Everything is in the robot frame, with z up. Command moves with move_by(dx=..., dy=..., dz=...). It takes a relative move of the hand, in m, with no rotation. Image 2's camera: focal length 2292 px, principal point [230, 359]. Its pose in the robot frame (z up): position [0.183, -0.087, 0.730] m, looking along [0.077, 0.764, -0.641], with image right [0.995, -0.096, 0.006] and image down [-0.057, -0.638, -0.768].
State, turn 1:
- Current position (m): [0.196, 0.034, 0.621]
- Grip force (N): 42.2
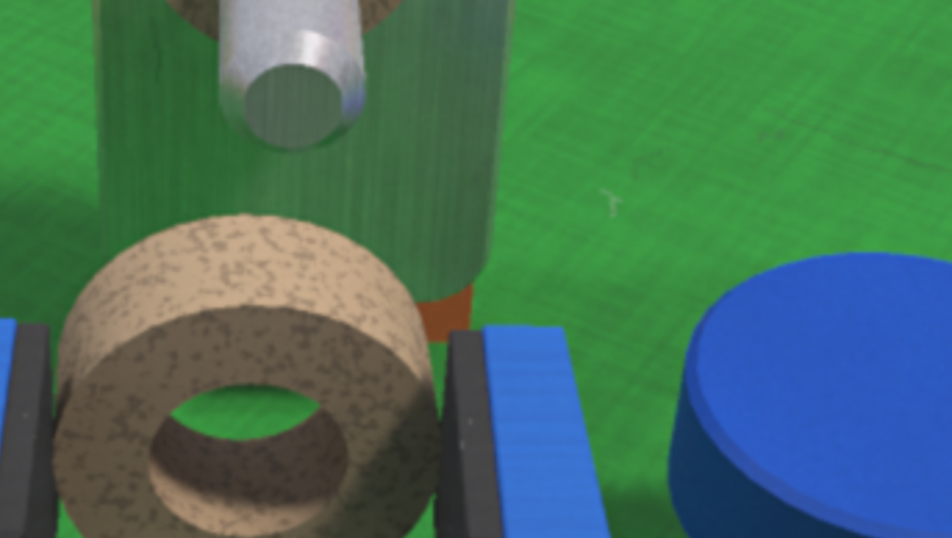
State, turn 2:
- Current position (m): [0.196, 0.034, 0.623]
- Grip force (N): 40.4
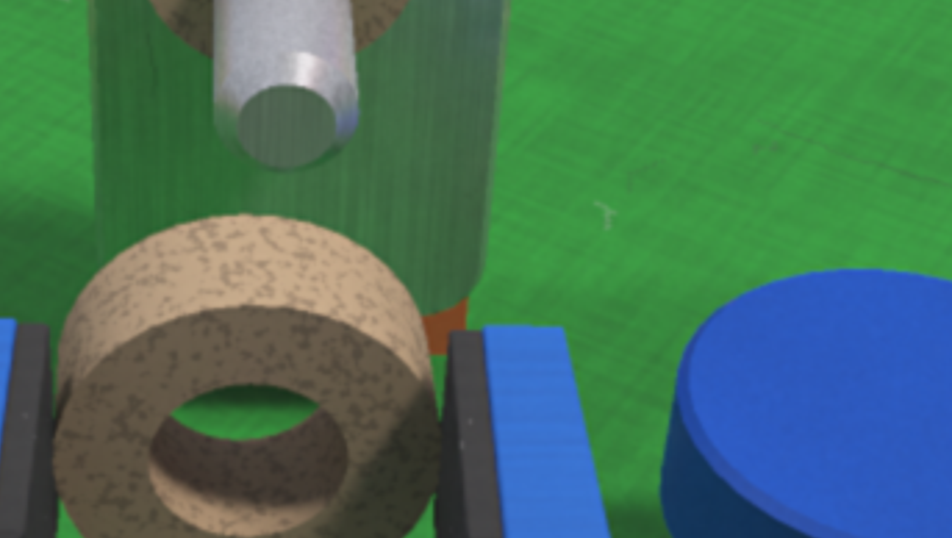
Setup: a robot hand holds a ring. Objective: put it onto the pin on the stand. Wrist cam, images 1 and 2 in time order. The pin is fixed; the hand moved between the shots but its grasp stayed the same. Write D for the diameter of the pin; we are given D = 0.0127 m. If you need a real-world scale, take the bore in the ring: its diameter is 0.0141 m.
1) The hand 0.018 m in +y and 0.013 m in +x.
move_by(dx=0.013, dy=0.018, dz=0.000)

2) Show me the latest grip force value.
40.4 N
